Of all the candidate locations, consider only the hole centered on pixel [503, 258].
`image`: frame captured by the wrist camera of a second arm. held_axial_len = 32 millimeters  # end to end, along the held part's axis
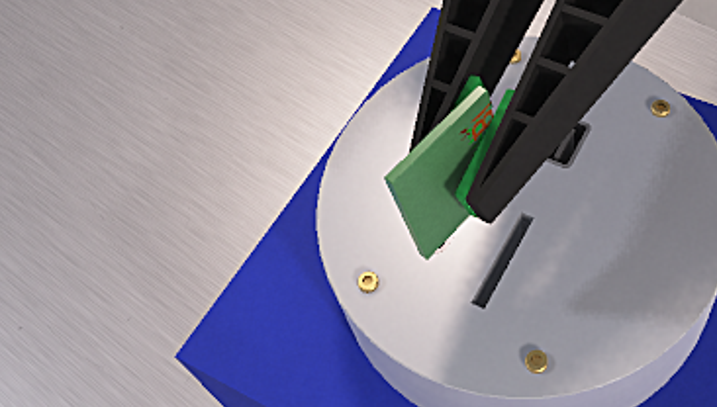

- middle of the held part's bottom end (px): (464, 215)
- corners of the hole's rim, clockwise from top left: (521, 212), (534, 217), (484, 309), (470, 302)
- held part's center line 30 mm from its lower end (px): (438, 138)
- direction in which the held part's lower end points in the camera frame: [0.12, 0.54, 0.83]
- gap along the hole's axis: 23.1 mm
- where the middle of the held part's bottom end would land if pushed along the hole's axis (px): (472, 266)
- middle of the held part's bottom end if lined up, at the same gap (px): (498, 207)
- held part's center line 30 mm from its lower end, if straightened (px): (451, 130)
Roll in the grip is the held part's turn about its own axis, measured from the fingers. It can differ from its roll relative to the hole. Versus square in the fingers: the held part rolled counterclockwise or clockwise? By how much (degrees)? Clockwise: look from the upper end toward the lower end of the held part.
clockwise, 15°
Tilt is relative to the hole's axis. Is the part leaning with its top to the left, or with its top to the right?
Top to the left
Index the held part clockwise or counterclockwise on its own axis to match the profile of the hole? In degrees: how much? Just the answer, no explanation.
counterclockwise, 15°
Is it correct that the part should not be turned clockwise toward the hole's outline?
Yes
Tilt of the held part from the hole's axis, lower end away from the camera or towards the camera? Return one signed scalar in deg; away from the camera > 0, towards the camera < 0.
3
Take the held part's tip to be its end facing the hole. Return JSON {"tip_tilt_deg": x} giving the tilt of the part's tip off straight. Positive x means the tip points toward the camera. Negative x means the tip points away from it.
{"tip_tilt_deg": -3}
